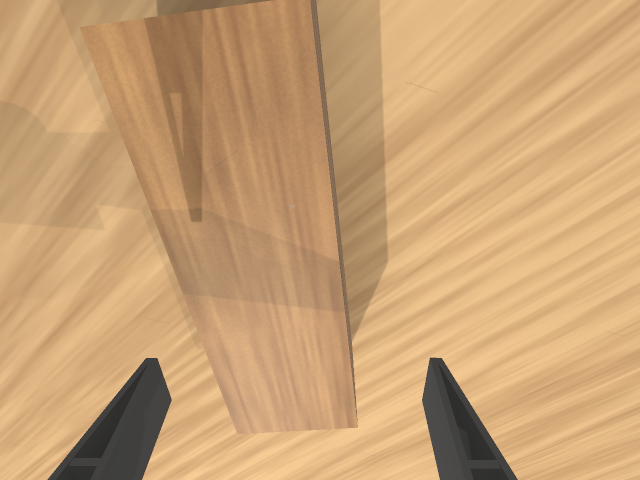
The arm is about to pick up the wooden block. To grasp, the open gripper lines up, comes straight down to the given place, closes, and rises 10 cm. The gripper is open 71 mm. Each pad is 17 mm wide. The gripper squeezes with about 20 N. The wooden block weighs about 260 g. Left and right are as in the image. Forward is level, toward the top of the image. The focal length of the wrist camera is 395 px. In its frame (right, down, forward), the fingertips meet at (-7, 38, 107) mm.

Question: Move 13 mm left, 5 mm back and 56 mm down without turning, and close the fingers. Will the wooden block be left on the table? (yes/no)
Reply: no

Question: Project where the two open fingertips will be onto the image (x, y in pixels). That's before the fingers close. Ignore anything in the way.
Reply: (184, 270) and (361, 269)

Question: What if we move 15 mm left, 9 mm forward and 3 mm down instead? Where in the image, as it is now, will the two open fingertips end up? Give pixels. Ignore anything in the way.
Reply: (106, 347) and (370, 346)

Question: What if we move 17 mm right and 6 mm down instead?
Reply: (230, 363) and (481, 362)
